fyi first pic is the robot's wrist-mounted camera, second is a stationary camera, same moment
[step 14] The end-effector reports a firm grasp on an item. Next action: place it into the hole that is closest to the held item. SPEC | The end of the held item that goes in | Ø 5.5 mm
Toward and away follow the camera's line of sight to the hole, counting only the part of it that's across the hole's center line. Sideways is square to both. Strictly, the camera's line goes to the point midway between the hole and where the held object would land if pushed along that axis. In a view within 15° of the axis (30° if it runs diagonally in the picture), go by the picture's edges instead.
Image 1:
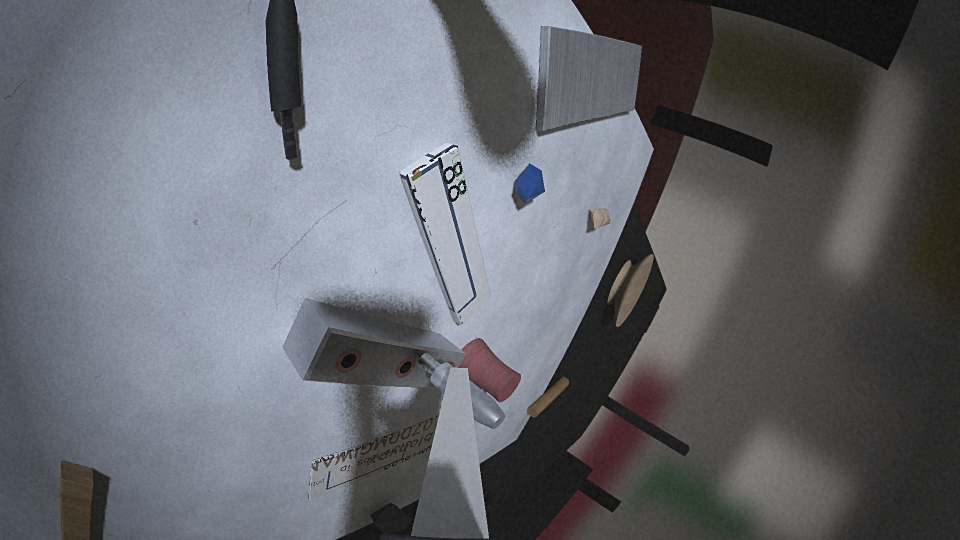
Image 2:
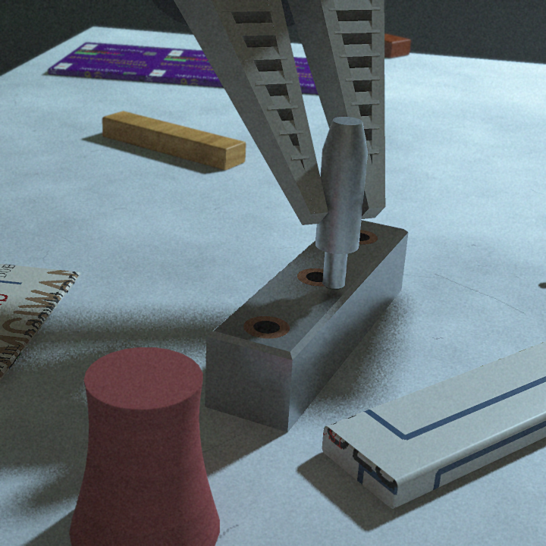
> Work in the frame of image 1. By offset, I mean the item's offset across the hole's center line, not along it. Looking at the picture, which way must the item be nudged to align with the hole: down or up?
Down
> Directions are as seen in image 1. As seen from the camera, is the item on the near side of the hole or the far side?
far
